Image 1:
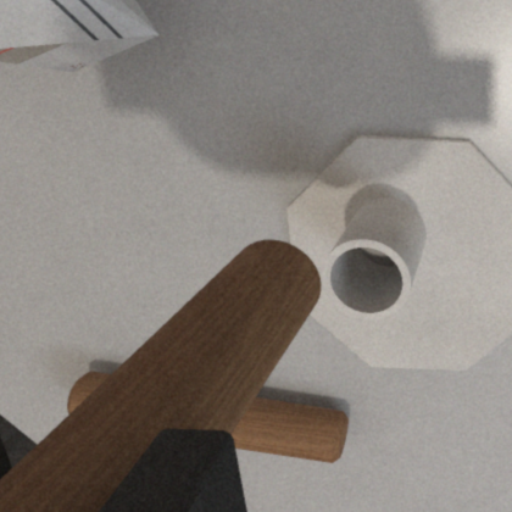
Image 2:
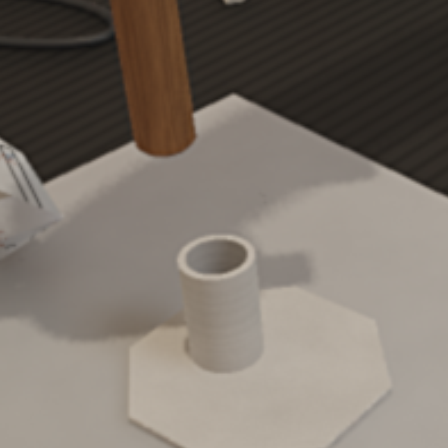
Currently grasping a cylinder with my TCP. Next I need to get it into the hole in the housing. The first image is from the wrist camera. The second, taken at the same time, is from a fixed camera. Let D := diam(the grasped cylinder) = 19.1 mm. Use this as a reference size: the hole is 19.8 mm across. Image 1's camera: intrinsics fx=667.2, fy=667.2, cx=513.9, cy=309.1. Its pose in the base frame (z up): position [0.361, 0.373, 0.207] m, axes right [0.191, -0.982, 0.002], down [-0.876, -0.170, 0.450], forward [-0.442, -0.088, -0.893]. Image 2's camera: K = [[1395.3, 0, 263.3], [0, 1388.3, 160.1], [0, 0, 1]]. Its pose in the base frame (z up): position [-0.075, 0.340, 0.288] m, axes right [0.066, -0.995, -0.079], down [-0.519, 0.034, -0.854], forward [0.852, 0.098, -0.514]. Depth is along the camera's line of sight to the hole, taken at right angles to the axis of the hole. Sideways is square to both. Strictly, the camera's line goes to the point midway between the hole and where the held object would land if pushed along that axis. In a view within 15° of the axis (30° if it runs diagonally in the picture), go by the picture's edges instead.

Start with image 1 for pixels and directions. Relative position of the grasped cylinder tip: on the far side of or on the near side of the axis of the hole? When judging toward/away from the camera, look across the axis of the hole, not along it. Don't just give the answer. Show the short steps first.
Image 1: tip at (280, 277), hole at (366, 281)
Image 2: tip at (166, 144), hole at (216, 256)
Let g be the gap along the axis, d the offset away from image 1's camera, and s the offset to the right in image 1
s ≈ -17.8 mm
In image 1 it looks 7.1 mm out along the axis: 0.46 g + 0.89 d + 0.09 s = 7.1
In image 2 it looks 36.2 mm out along the axis: 0.82 g - 0.48 d - 0.3 s = 36.2
Solving: g = 33.3 mm, d = -7.4 mm
=> near side

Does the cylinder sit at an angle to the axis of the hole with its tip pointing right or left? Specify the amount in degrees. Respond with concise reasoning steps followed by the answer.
Tip at (280, 277)
50 mm back along its center line: (170, 410)
If it were straight, that would be at (177, 411)
The difference has a component of 7.4 px left
At about 7.0 px/mm, that's 7.4 / 7.0 = 1.1 mm
Its rear end leans asin(1.1 / 50) = 1° that way, so its tip points right
=> right, 1 deg
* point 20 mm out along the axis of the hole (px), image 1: (350, 314)
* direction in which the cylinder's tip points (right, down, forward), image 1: [0.02, -0.45, 0.89]
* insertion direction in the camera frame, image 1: [0.00, -0.45, 0.89]
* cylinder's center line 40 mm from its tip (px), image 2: (147, 28)
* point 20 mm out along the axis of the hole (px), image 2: (210, 203)
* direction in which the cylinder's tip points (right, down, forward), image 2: [0.10, 0.85, 0.51]
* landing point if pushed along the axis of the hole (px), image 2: (178, 233)
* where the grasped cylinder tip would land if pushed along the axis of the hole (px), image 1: (319, 225)

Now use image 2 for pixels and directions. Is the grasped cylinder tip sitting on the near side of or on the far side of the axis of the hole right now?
far side

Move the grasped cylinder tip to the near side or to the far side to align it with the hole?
near side
